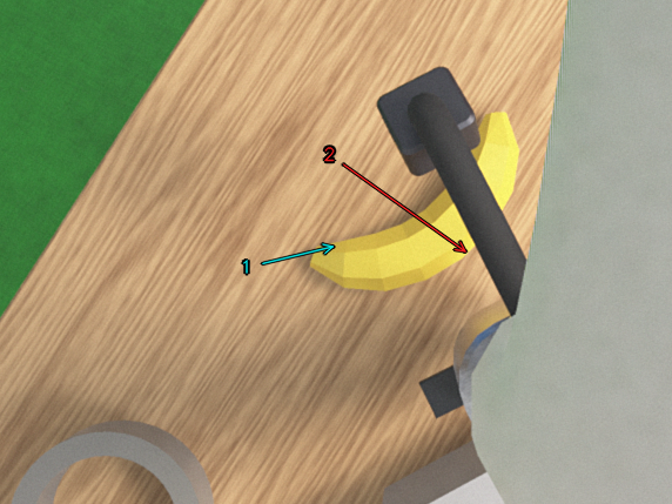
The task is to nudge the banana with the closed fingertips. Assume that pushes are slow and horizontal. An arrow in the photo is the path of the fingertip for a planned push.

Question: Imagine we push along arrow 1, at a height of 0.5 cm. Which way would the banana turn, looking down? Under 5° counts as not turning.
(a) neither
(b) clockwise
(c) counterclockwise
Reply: a

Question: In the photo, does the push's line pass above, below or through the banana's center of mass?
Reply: Through it

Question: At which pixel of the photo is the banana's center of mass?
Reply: (434, 222)

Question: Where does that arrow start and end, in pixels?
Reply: From (262, 263) to (332, 246)
